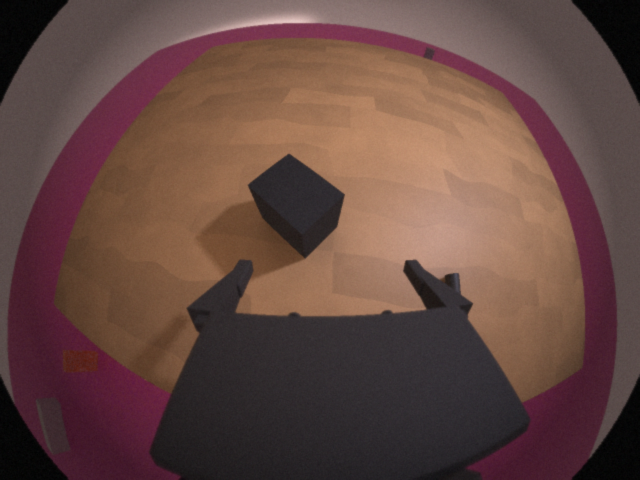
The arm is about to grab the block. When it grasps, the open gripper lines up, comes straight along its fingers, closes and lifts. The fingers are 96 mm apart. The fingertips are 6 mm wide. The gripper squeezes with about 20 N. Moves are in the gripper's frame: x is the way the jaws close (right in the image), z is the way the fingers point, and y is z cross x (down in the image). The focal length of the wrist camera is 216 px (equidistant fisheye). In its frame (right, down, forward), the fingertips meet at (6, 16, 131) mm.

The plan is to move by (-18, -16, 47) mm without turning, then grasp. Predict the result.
It slips out as the fingers close.

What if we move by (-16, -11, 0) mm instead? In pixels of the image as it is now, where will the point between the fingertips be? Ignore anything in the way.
(303, 251)

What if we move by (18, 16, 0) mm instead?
(356, 288)

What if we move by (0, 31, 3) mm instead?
(328, 303)

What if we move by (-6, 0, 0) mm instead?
(320, 267)

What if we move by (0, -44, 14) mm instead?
(331, 190)

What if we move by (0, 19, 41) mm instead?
(326, 261)

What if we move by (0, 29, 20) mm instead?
(327, 286)
